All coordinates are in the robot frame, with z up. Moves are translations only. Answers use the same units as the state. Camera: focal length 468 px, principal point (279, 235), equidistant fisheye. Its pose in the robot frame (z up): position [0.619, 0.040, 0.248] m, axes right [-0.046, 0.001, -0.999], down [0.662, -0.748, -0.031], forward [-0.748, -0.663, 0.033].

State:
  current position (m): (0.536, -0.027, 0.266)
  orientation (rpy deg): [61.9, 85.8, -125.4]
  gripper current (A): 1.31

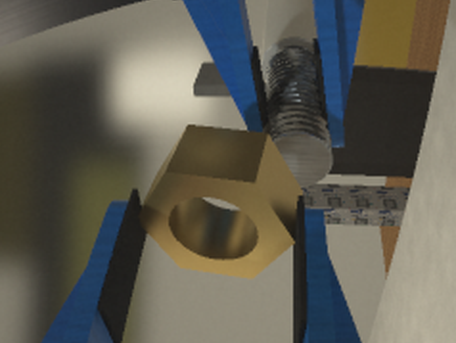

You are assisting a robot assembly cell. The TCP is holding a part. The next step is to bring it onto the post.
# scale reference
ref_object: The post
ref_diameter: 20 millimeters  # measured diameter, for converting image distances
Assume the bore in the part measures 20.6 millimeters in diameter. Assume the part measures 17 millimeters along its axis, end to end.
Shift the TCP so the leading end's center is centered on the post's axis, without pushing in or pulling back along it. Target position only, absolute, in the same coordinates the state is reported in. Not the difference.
(0.535, -0.031, 0.249)
